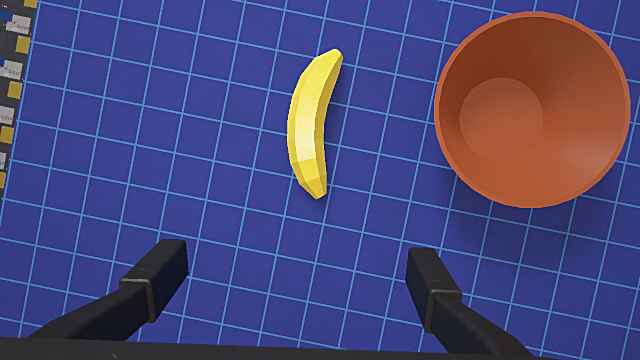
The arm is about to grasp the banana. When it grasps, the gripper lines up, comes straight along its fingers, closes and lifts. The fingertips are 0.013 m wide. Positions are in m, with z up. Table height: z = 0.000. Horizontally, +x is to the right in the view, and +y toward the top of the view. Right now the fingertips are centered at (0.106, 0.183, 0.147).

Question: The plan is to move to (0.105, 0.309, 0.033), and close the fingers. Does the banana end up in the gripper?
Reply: No

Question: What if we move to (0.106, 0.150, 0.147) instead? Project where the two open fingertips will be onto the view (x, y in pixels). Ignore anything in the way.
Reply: (188, 341) and (405, 349)

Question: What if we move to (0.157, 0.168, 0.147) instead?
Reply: (318, 298) and (538, 306)

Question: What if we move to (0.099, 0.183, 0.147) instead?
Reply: (170, 257) and (388, 265)
